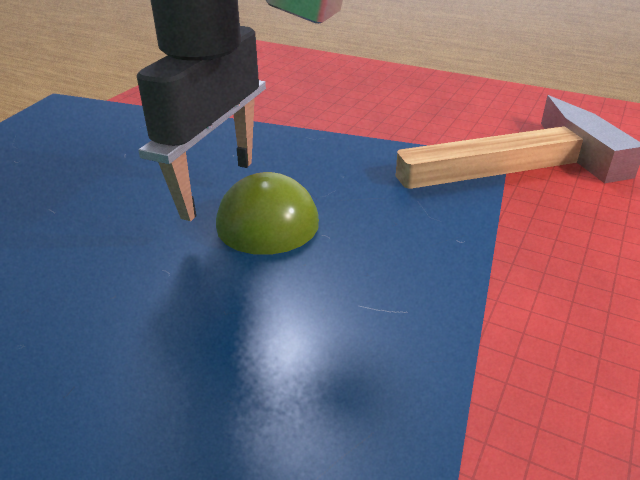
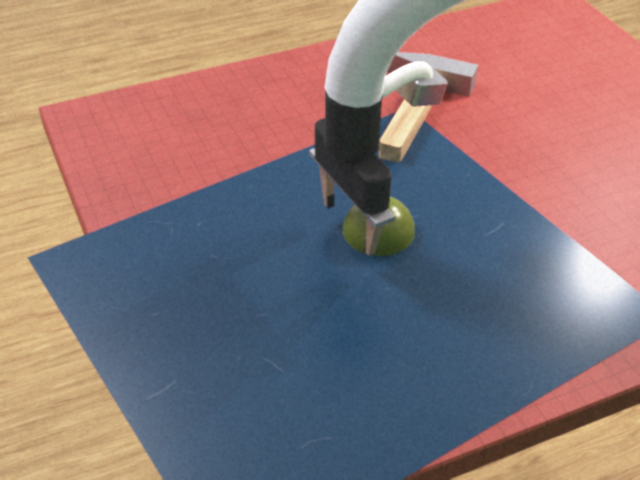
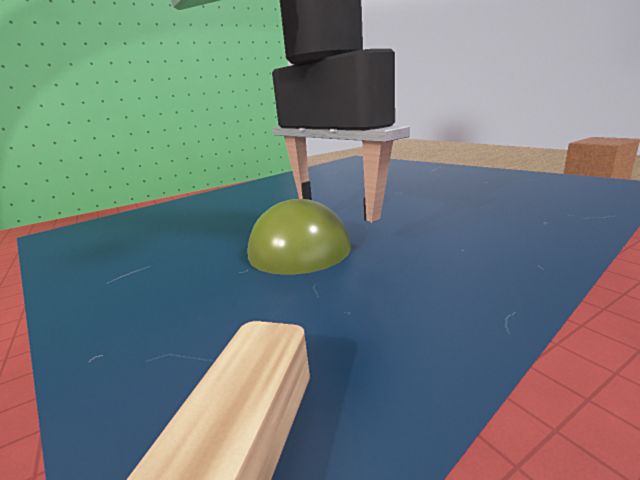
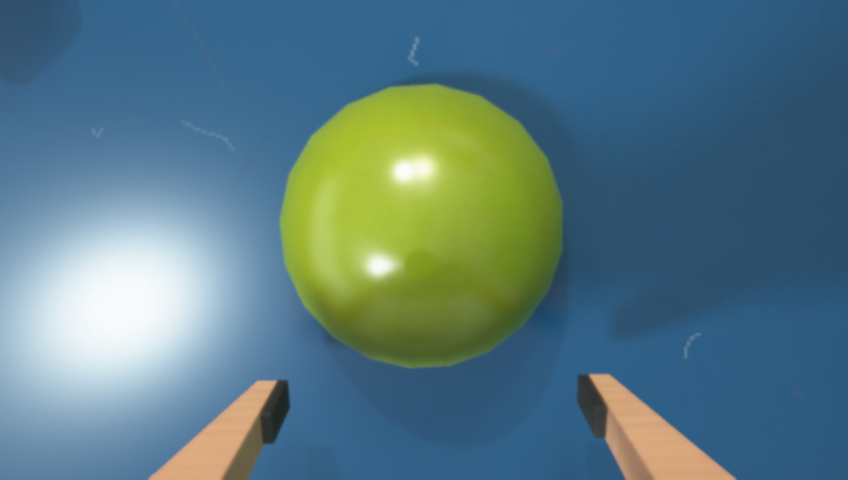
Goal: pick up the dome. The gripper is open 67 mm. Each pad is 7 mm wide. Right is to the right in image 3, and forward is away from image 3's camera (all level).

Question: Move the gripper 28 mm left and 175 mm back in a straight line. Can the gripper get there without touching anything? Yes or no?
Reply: No
